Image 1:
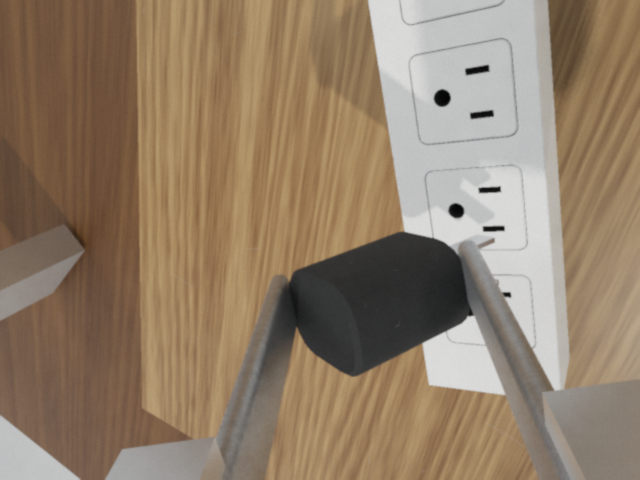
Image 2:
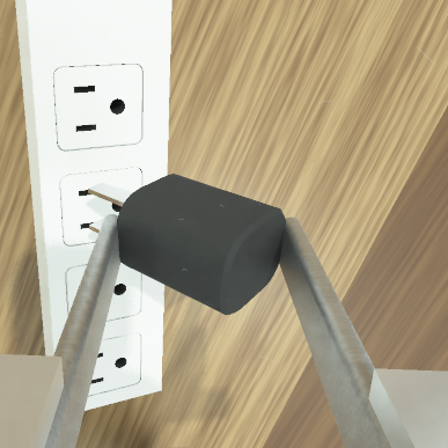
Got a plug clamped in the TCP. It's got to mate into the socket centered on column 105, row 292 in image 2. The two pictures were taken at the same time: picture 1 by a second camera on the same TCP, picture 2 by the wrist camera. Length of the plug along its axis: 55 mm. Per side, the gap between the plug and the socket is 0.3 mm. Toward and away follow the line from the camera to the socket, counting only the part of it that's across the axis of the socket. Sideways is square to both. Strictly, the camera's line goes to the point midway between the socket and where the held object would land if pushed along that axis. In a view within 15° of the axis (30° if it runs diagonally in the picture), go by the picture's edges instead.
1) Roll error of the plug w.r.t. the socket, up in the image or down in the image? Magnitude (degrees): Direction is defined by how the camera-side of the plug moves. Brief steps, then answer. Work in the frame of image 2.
Across its leading end, its midline runs from (105, 180) to (106, 219)
Matched to the socket, that would run from (106, 179) to (106, 219)
So it's rolled about 1° down in the image
Answer: Down, 1 deg
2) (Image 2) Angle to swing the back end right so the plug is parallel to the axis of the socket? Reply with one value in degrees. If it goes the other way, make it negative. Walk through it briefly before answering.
Leading end at (106, 200)
50 mm back along its center line: (242, 255)
If it were straight, that would be at (164, 279)
The difference has a component of 86.3 px right
At about 3.95 px/mm, that's 86.3 / 3.95 = 21.8 mm
Its back end leans asin(21.8 / 50) = 26° that way, so its leading end points left
Answer: -26
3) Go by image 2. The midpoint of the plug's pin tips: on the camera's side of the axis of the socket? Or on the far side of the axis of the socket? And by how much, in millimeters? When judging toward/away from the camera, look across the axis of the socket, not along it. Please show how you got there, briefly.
Image 2: leading end at (106, 200), socket at (105, 292)
Image 1: leading end at (475, 255), socket at (461, 95)
Let g be the gap along the axis, d the offset away from image 2's camera, and s the offset to the right in image 2
s ≈ 16.6 mm
In image 2 it looks -25.7 mm out along the axis: 0.59 g + 0.8 d - 0.06 s = -25.7
In image 1 it looks 42.1 mm across the axis (down is positive): -1.0 d + 0.02 s = 42.1
Solving: g = 14.8 mm, d = -41.8 mm
Answer: Camera's side, 41.8 mm
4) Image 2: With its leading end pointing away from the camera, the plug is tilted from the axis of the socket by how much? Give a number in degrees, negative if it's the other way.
-16
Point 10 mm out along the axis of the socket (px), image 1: (452, 101)
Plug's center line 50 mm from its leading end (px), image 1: (335, 316)
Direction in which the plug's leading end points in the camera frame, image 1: [0.84, -0.29, 0.45]
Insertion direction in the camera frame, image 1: [0.47, -0.37, 0.80]
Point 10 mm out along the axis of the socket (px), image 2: (112, 306)
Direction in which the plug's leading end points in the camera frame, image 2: [-0.76, -0.29, 0.58]
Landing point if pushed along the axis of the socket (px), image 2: (94, 184)
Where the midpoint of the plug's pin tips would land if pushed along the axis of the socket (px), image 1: (486, 237)
